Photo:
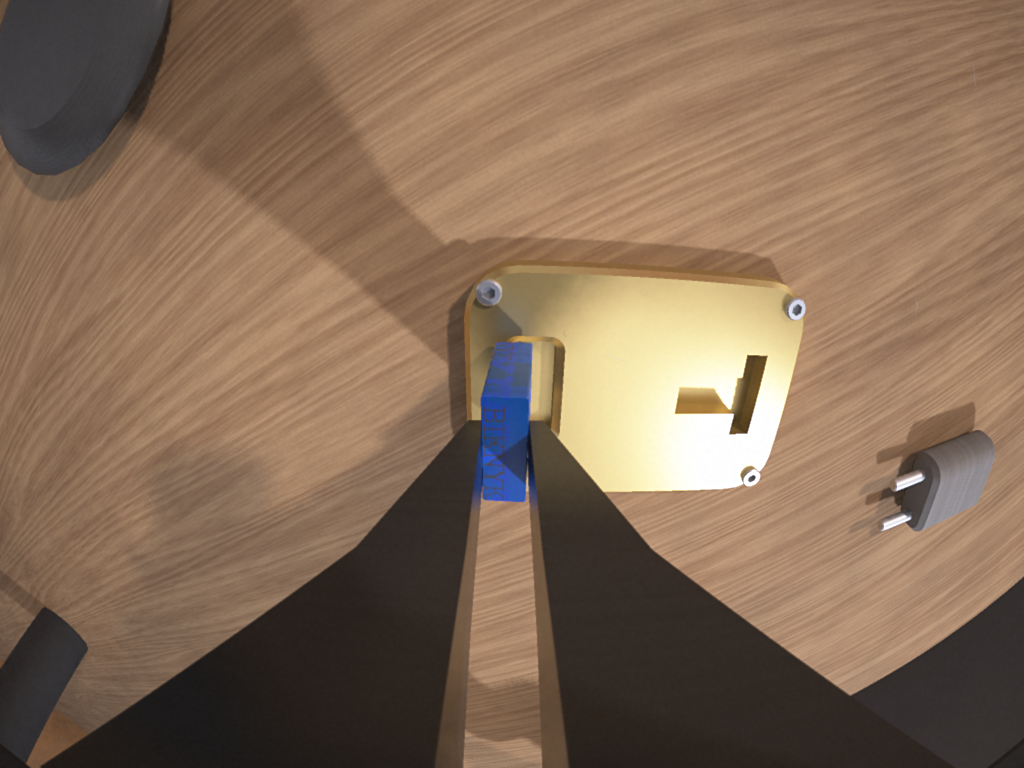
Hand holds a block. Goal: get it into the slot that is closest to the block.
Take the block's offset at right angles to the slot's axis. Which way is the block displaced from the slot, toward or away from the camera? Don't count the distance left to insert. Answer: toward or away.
toward
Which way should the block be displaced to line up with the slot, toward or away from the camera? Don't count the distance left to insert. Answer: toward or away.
away
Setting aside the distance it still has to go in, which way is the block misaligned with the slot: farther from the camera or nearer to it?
Nearer
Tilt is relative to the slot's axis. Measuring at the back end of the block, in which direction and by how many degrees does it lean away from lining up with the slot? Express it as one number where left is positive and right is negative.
+3°
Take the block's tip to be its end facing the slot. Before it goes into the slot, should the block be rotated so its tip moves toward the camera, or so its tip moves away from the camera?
It should be rotated so its tip moves toward the camera.
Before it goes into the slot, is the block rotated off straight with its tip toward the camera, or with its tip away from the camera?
It's rotated with its tip away from the camera.
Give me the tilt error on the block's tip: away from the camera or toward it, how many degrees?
Away from the camera, 2°
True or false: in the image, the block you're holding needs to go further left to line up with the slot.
False
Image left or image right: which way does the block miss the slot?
Image left
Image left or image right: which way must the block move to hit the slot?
Image right
